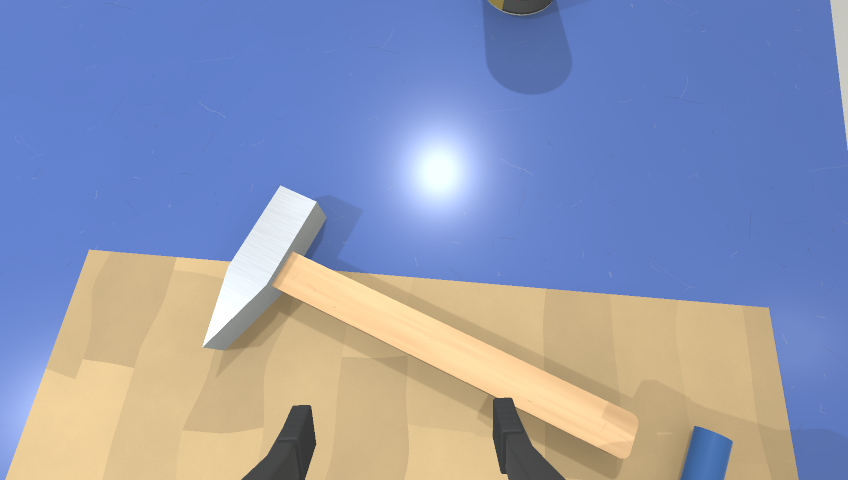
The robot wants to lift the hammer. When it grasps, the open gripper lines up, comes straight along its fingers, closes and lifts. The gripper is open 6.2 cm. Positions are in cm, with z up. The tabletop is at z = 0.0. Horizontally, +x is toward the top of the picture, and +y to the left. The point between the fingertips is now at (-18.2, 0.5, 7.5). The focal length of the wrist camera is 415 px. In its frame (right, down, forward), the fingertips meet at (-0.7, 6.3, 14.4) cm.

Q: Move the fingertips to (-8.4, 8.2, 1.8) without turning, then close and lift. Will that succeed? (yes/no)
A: yes
